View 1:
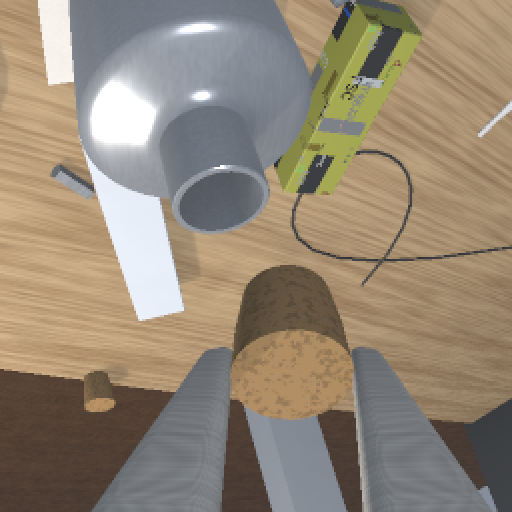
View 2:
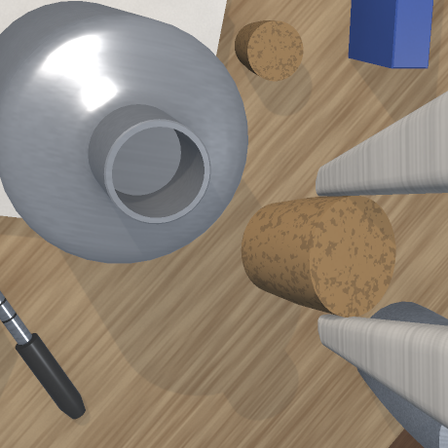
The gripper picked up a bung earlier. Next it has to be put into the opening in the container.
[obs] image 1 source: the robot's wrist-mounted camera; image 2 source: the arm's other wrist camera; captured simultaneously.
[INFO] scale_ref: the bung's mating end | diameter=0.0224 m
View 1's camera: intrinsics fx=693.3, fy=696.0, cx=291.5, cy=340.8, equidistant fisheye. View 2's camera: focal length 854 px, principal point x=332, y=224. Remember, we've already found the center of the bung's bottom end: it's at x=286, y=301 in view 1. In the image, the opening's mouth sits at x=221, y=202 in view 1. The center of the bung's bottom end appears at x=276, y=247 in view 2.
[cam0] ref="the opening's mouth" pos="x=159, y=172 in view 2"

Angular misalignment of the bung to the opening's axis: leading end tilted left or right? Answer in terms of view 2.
left

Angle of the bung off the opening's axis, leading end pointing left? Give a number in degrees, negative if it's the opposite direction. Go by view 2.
20

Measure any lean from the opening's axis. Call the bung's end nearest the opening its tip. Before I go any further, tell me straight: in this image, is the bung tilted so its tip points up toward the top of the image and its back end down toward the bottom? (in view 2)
No

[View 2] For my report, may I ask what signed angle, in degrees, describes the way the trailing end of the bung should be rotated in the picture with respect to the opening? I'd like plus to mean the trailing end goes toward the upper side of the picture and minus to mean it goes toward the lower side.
-9°

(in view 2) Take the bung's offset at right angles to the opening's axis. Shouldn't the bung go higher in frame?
Yes

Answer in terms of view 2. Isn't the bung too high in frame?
No

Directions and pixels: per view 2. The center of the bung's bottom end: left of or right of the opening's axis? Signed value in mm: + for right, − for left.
14
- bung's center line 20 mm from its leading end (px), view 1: x=291, y=365
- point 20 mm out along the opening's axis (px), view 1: x=238, y=259
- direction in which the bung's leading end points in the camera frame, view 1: [-0.05, -0.66, 0.75]
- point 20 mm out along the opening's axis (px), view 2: x=179, y=192
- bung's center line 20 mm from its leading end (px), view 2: x=342, y=255
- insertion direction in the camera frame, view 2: [-0.41, -0.27, 0.87]
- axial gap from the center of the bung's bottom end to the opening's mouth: 45 mm
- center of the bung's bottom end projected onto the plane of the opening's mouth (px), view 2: x=215, y=196
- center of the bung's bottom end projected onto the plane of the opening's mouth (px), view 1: x=240, y=158
